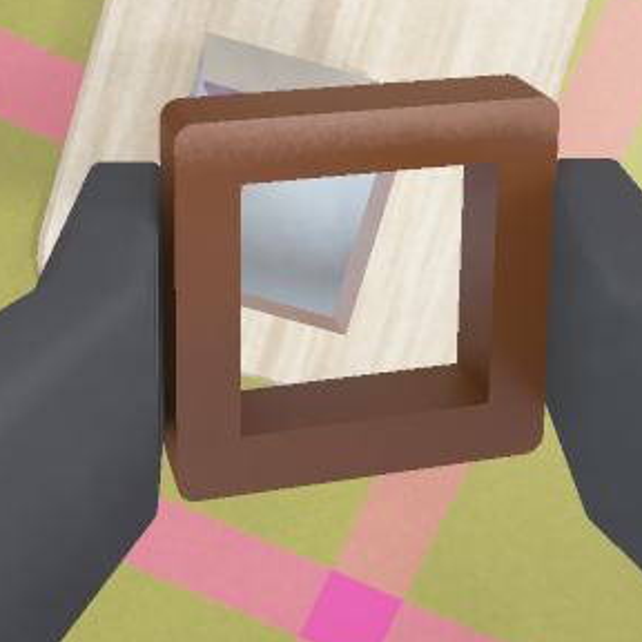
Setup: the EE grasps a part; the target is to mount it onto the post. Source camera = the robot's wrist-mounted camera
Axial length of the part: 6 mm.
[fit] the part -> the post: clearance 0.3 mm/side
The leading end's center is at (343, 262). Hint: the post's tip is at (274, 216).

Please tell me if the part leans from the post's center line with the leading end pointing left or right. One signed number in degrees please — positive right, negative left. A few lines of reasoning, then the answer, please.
Leading end at (343, 262)
10 mm back along its center line: (390, 326)
If it were straight, that would be at (356, 317)
The difference has a component of 32.8 px right
At about 14.87 px/mm, that's 32.8 / 14.87 = 2.2 mm
Its rear end leans asin(2.2 / 10) = 13° that way, so its leading end points left
=> -13
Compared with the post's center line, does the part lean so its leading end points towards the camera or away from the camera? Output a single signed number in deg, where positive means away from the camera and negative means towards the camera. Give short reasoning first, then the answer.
Leading end at (343, 262)
10 mm back along its center line: (390, 326)
If it were straight, that would be at (356, 317)
The difference has a component of 16.4 px away from the camera
At about 14.27 px/mm, that's 16.4 / 14.27 = 1.1 mm
Its rear end leans asin(1.1 / 10) = 6° that way, so its leading end points towards the camera
=> -6
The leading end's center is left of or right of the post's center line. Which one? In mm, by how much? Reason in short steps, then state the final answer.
Leading end at (343, 262), post at (274, 216)
Gap along the axis ≈ 11.3 mm
Pushed straight on, it lands at (332, 213)
Its miss has a component of 57.8 px right
Scale that way ≈ 11.93 px/mm
Offset = 57.8 / 11.93 = 4.8 mm
=> right, 4.8 mm
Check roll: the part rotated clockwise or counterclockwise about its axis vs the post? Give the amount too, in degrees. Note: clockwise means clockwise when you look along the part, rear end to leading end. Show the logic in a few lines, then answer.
Across its leading end, its midline runs from (160, 282) to (515, 244)
Matched to the post, that would run from (167, 230) to (506, 293)
So it's rolled about 17° counterclockwise
=> counterclockwise, 17°
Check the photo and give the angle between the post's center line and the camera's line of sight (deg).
19°
